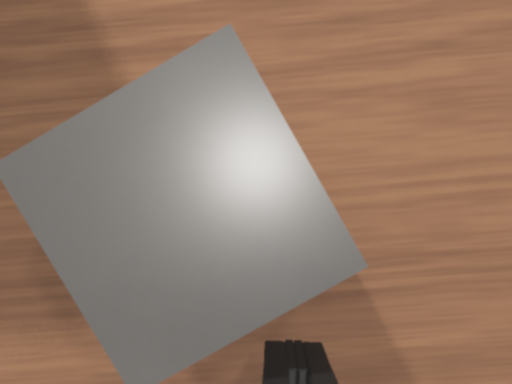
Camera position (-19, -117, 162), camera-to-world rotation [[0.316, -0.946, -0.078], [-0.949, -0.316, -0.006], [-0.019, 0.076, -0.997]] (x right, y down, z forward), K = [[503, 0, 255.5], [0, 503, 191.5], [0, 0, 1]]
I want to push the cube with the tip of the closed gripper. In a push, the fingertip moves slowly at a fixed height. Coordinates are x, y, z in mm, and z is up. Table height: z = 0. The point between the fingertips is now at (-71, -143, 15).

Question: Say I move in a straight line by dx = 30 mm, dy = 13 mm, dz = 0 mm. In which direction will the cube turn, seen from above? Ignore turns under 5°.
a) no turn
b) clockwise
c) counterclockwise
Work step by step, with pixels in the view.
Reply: The push goes from (292, 349) to (283, 239).
In the view, it goes mostly up.
The center of mass is at (198, 202). Projected to the push's height, it's at (204, 198).
The push's line passes right of the center of mass.
Pushing up, right of the center of mass, turns it counterclockwise.
Answer: c

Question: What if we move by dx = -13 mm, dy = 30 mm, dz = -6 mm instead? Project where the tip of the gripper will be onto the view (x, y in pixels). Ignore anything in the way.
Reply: (187, 351)

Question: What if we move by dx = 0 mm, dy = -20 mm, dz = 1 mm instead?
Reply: (356, 371)

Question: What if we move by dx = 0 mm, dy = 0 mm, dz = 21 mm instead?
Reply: (297, 381)

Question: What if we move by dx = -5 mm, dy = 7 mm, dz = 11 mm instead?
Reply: (263, 374)

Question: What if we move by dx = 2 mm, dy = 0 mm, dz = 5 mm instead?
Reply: (295, 350)
